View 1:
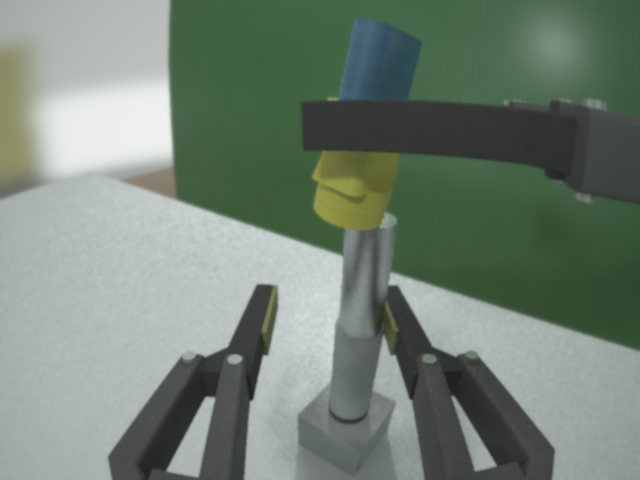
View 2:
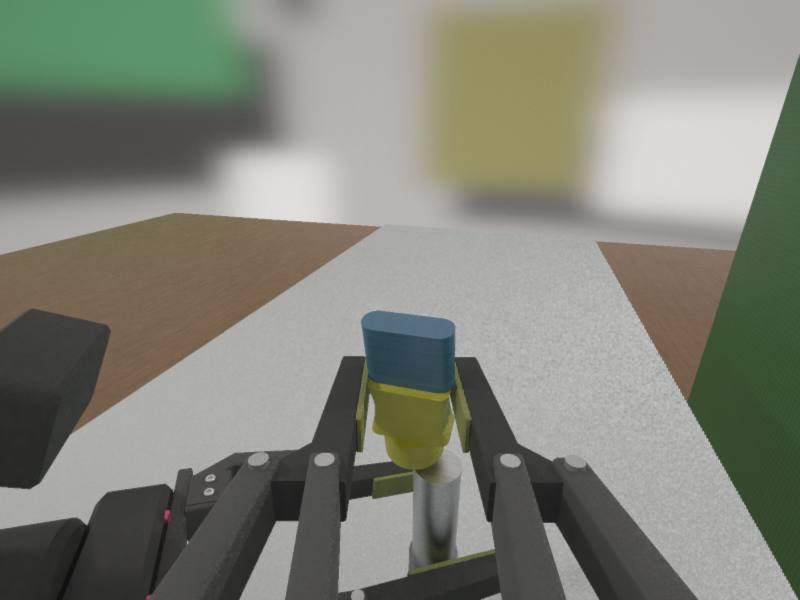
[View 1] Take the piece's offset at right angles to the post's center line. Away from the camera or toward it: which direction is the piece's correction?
Away from the camera.

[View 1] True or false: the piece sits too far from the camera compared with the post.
False

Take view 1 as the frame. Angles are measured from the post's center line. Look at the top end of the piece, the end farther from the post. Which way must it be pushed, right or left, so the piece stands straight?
Left

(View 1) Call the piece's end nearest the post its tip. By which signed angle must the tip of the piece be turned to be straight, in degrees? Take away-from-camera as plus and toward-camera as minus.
-6°

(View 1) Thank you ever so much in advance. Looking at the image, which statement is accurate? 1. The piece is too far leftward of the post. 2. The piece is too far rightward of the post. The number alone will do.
1

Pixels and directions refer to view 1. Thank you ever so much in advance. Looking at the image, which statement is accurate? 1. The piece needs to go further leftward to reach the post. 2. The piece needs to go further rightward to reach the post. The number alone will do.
2
